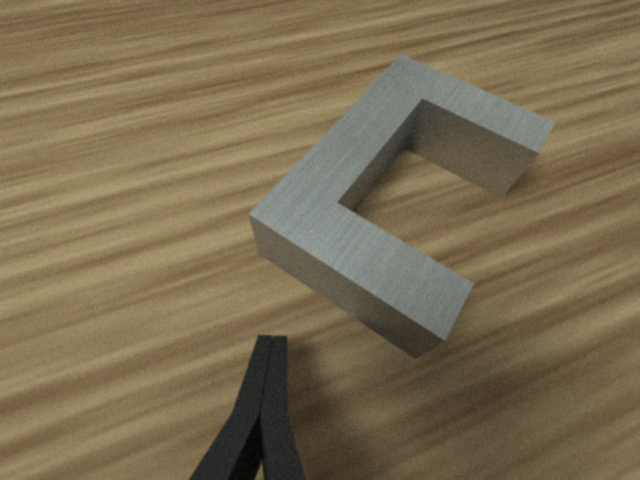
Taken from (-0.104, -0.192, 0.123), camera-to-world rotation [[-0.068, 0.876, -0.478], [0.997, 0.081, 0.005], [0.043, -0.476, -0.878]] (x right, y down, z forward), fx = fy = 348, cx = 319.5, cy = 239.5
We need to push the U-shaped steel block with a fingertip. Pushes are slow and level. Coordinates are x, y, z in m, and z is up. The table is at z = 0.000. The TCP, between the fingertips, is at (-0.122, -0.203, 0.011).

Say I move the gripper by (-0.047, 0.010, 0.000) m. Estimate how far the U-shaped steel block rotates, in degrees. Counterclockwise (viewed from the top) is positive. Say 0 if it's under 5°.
-8

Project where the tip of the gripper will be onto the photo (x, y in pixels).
(317, 229)

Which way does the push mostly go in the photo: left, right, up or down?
up

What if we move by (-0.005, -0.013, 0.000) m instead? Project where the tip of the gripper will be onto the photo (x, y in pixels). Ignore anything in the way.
(234, 338)

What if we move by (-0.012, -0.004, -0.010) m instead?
(269, 326)
